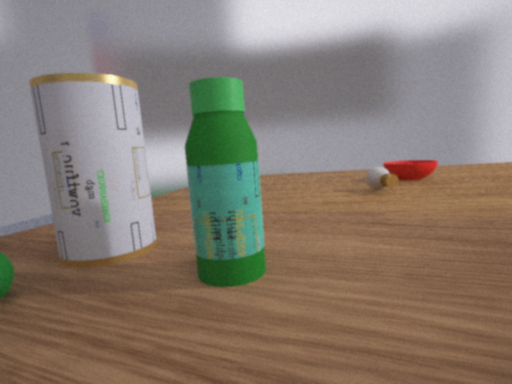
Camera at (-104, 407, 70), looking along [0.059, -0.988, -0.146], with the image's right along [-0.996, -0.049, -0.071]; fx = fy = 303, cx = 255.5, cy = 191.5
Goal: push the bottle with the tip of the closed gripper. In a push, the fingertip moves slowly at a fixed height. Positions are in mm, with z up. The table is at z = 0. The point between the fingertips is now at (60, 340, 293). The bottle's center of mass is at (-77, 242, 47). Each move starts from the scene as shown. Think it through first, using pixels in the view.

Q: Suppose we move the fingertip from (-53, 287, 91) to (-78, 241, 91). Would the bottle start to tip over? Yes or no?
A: Center of mass: (225, 191)
Path: (137, 101) to (219, 110)
The push is 91 mm up, and the edge of the base is 19 mm past the center of mass.
Tipping takes table friction over about 0.2, and most tables have more.
Answer: Yes

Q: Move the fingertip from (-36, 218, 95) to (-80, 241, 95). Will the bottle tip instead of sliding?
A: Center of mass: (225, 191)
Path: (158, 113) to (222, 101)
The push is 95 mm up, and the edge of the base is 19 mm past the center of mass.
Tipping takes table friction over about 0.2, and most tables have more.
Answer: Yes
